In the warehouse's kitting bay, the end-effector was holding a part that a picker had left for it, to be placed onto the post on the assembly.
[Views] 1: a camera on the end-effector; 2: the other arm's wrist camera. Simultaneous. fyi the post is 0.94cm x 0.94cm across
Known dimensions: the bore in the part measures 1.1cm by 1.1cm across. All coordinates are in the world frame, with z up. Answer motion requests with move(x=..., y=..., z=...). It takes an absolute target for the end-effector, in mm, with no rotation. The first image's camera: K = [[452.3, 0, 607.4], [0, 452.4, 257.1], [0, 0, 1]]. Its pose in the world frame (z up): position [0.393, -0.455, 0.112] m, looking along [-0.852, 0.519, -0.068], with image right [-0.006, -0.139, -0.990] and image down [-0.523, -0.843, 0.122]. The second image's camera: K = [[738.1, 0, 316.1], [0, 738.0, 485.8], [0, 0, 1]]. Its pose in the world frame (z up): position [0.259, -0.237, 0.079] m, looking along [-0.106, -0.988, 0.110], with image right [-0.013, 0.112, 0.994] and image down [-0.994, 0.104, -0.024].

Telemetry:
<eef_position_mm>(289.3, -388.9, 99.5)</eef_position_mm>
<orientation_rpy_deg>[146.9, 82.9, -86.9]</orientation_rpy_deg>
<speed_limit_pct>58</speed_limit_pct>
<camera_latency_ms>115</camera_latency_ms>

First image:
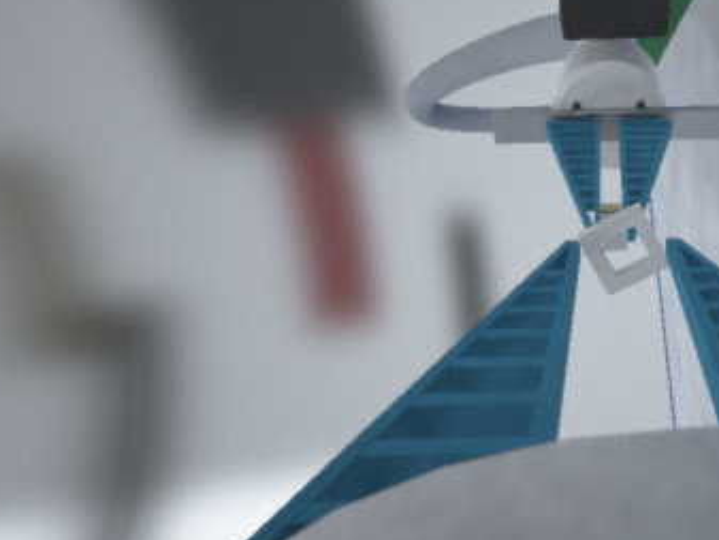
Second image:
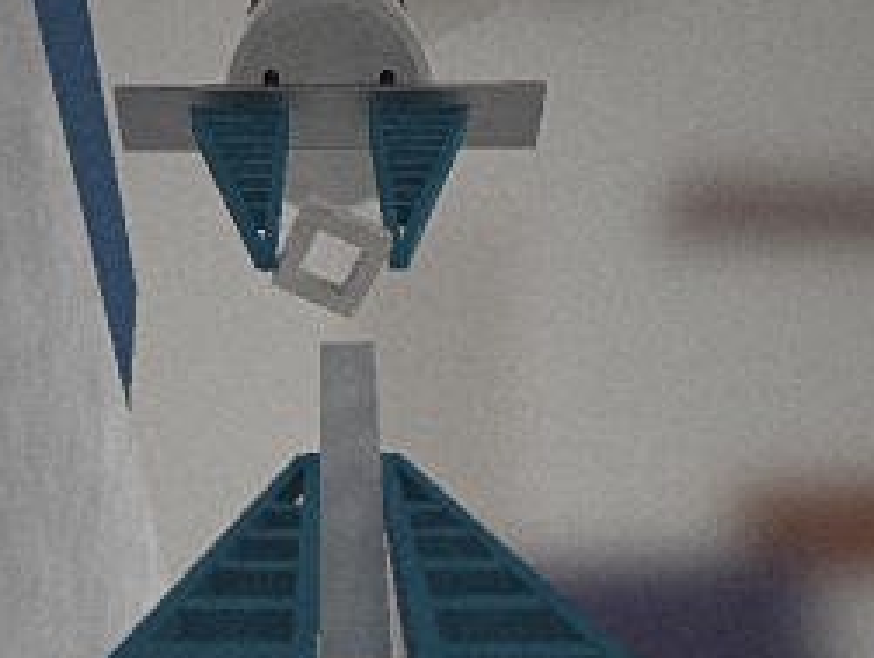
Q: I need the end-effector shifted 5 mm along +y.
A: move(x=289.3, y=-383.9, z=99.5)
